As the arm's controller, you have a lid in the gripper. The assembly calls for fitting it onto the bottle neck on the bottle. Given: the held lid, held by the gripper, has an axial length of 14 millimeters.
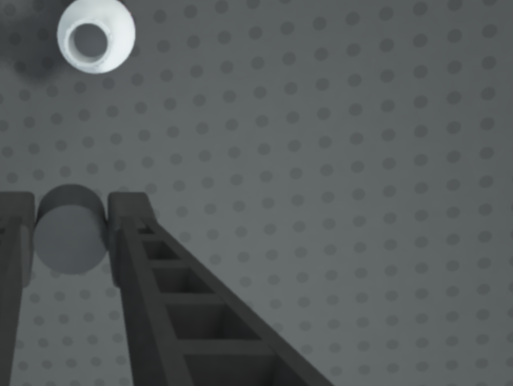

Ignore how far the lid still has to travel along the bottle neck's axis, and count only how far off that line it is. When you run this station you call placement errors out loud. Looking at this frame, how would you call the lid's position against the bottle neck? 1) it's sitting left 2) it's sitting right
1
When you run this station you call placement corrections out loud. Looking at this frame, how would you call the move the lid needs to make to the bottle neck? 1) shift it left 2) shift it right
2
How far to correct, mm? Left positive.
-3.6 mm
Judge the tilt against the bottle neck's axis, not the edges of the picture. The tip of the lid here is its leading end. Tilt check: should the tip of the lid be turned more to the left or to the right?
right
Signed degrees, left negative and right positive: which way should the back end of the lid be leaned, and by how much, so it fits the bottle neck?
-5.8°
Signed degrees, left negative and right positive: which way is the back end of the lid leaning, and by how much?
+5.8°
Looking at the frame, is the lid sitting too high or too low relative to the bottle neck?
Too low
